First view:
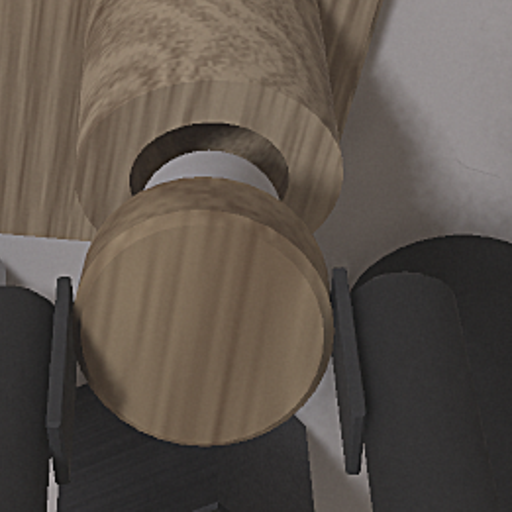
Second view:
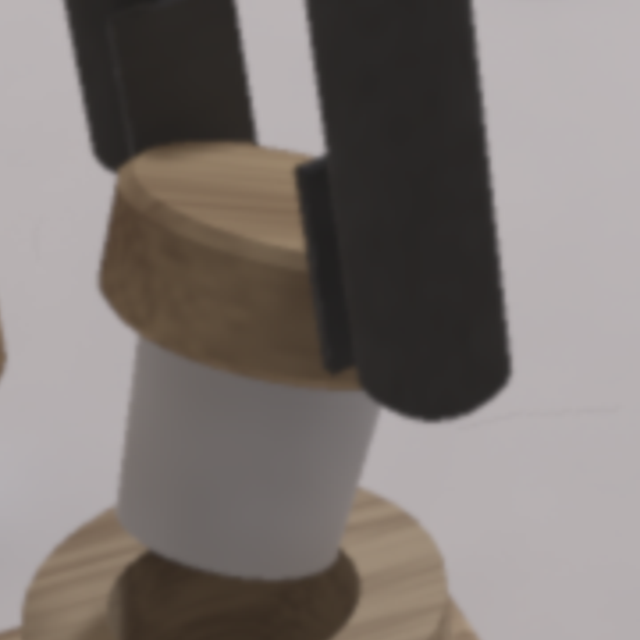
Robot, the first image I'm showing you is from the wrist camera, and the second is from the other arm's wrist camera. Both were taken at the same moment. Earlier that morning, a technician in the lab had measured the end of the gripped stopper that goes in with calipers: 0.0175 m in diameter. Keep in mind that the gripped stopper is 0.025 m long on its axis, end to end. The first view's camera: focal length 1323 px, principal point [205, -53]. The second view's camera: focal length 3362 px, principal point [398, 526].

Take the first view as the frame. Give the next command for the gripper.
Swing the gripped stopper's rear end 3° to the right and 22° further from the camera, pivoting on its leading end. Then guide it straight in.
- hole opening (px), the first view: [209, 181]
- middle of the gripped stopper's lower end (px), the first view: [209, 217]
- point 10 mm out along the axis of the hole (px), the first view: [212, 248]
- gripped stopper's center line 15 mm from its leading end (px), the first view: [205, 284]
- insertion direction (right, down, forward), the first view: [-0.03, -0.58, 0.81]
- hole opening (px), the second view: [233, 596]
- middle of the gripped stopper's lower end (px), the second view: [227, 529]
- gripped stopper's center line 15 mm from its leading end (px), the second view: [269, 332]
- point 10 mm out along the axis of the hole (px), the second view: [218, 482]
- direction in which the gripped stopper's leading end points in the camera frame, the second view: [-0.21, 0.90, 0.37]
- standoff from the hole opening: 5.8 mm
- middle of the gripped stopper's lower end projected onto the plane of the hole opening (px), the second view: [236, 594]
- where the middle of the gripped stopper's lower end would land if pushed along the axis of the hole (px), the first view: [208, 179]

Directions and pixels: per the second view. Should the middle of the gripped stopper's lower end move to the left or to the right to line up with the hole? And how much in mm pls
left, 0.2 mm
